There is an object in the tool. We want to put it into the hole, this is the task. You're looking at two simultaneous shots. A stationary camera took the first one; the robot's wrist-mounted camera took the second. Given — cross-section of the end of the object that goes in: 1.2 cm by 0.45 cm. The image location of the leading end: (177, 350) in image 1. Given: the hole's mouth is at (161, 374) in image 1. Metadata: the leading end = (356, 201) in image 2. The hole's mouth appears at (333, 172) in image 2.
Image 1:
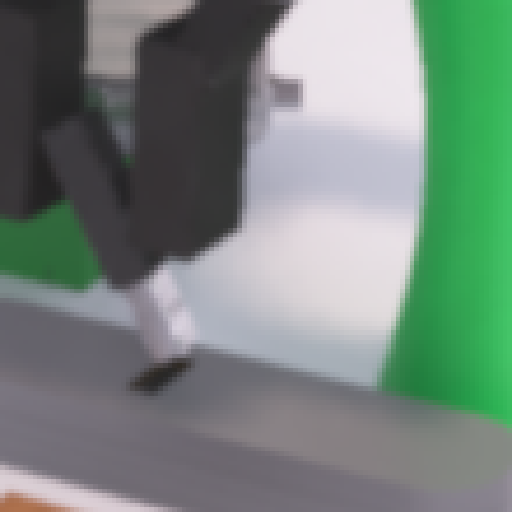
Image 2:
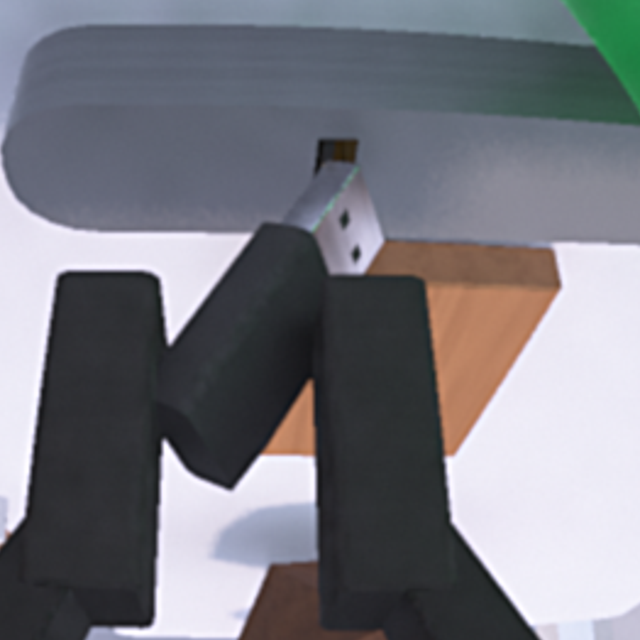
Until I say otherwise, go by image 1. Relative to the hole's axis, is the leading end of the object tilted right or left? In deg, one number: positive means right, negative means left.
26
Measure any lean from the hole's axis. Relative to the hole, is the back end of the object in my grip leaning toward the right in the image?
No
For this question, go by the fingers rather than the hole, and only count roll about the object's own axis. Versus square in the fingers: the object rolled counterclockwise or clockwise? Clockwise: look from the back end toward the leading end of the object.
counterclockwise
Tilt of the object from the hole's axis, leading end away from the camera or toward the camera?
toward
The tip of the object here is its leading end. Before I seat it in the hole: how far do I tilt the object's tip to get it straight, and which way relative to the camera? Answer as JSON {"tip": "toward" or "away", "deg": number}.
{"tip": "away", "deg": 17}
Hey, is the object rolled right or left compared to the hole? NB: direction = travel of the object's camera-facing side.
right
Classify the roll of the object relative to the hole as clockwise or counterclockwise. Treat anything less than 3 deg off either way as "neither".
counterclockwise
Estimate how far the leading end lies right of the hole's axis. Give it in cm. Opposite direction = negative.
0.22
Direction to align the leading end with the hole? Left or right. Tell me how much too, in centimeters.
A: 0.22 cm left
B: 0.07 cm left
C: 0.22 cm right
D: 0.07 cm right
A
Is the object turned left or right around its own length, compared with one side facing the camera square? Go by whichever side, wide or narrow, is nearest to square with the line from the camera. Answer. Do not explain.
left
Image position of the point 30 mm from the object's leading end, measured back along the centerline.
(88, 158)
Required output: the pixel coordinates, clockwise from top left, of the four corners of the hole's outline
(124, 387), (168, 354), (197, 361), (153, 395)
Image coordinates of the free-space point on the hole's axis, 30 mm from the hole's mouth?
(166, 179)
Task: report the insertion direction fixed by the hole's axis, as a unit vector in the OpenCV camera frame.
[-0.08, 0.94, 0.32]
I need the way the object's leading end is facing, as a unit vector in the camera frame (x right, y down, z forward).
[0.40, 0.91, 0.10]
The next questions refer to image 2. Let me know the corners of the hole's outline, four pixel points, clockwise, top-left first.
(317, 137), (359, 139), (348, 204), (310, 203)
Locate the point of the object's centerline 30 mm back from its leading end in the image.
(218, 399)
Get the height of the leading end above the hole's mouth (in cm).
0.43 cm
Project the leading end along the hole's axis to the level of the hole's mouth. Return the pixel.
(354, 172)
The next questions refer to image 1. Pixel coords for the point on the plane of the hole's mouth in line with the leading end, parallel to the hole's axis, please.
(176, 378)
